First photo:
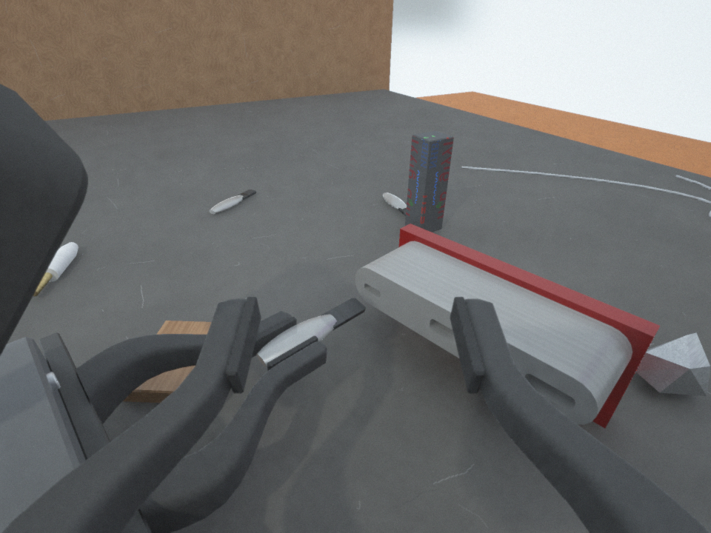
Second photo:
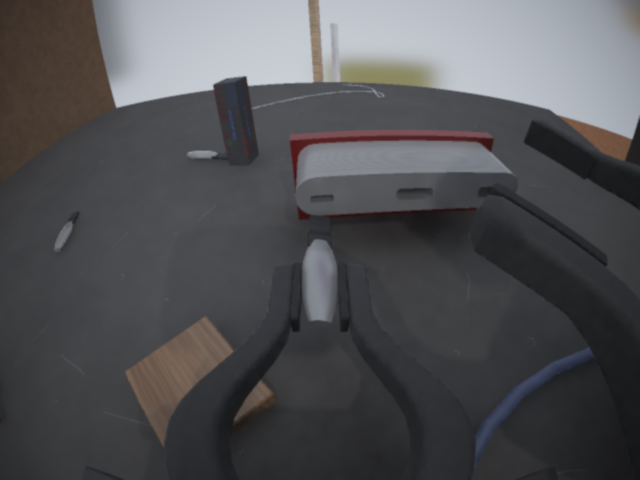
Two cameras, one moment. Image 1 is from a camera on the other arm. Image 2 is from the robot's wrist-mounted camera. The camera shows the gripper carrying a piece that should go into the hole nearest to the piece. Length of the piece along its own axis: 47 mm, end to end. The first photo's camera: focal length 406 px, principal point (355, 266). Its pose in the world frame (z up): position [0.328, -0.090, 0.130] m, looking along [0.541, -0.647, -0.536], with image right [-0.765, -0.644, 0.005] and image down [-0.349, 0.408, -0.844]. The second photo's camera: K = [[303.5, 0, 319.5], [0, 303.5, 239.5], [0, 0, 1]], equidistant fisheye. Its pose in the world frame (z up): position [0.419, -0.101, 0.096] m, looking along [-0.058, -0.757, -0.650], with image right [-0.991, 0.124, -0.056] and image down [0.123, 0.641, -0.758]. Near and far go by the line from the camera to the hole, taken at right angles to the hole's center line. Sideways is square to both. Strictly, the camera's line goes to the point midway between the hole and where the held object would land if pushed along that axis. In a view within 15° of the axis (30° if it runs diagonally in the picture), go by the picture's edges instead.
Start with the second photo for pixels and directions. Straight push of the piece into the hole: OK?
Not yet. Twist the piece 12 degrees counterclockwise, as seen from its back end. Shift the piece 1.3 mm right and 4.6 mm closer to the camera. Then push it straight in.

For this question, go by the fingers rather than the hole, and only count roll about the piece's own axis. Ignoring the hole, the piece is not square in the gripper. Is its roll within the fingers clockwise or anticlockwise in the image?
Clockwise

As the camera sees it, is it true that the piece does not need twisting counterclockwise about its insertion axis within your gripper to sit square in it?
No

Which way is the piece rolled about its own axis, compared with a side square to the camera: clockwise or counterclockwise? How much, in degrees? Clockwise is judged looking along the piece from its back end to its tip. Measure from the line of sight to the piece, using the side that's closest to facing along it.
clockwise, 9 degrees
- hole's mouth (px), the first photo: (372, 290)
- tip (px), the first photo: (360, 303)
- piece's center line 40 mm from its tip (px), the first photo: (277, 350)
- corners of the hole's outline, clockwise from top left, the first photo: (364, 282), (380, 291), (380, 298), (364, 288)
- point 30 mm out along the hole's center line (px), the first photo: (316, 323)
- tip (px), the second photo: (320, 217)
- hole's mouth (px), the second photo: (322, 198)
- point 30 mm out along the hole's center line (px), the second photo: (326, 252)
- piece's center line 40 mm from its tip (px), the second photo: (320, 303)
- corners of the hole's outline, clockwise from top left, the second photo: (310, 196), (333, 194), (334, 201), (310, 203)
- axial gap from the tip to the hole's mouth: 5.7 mm
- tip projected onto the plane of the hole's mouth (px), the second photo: (319, 208)
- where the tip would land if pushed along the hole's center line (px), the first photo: (369, 298)
